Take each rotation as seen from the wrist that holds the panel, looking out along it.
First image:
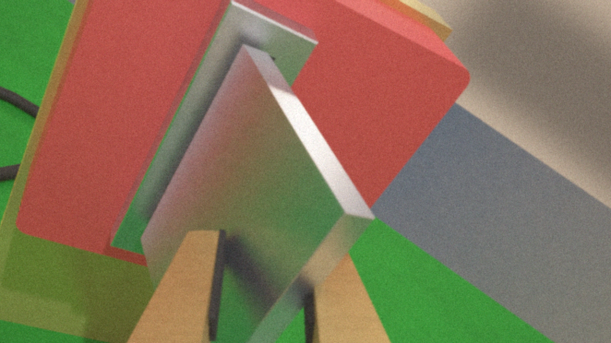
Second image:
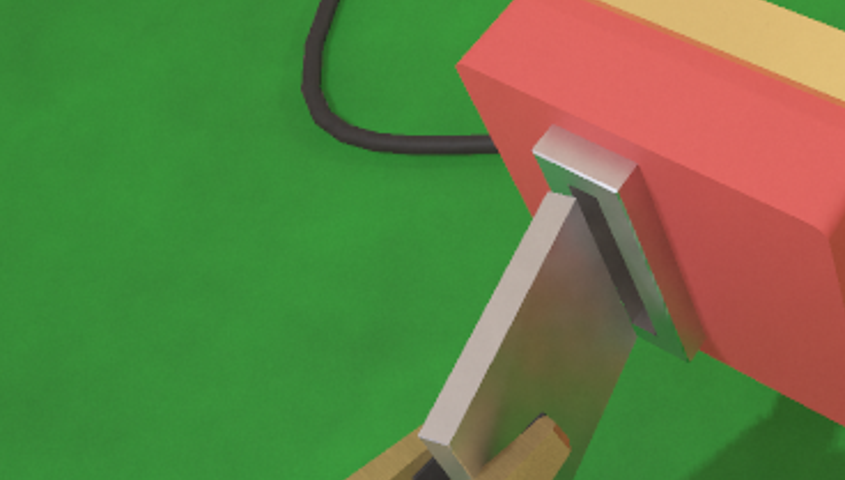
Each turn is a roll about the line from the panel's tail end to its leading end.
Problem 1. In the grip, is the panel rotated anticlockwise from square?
no
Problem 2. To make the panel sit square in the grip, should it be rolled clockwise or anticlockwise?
anticlockwise
